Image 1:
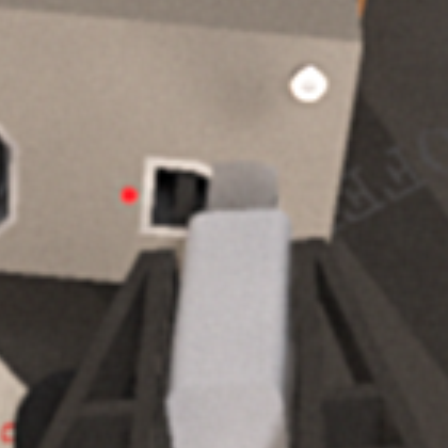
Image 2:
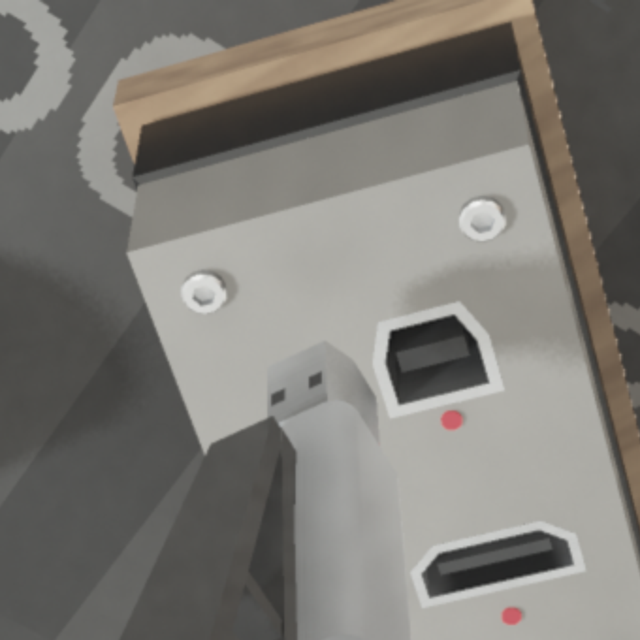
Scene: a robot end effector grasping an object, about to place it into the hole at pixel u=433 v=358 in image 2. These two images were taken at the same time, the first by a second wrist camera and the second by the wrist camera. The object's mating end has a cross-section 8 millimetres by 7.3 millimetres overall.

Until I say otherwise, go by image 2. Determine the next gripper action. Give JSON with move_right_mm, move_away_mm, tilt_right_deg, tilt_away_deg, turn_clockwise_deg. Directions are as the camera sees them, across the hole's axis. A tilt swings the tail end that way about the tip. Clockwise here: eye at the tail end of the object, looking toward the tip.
{"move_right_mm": 10.5, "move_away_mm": 4.4, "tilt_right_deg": -1, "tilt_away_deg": -2, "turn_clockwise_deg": 12}
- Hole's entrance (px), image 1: (184, 199)
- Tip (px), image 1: (248, 189)
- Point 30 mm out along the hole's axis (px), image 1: (174, 351)
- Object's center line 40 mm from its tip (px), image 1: (228, 420)
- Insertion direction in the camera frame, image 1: [0.03, -0.57, 0.82]
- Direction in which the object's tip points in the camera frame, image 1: [0.07, -0.57, 0.82]
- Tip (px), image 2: (315, 383)
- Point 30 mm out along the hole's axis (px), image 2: (448, 550)
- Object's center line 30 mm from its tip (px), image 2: (322, 603)
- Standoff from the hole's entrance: 10.8 mm
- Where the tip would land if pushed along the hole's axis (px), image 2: (316, 321)
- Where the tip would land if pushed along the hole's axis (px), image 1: (248, 140)
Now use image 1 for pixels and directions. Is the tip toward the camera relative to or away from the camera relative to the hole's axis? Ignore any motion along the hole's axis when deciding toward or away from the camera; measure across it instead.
Toward
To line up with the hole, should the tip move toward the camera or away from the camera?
Away
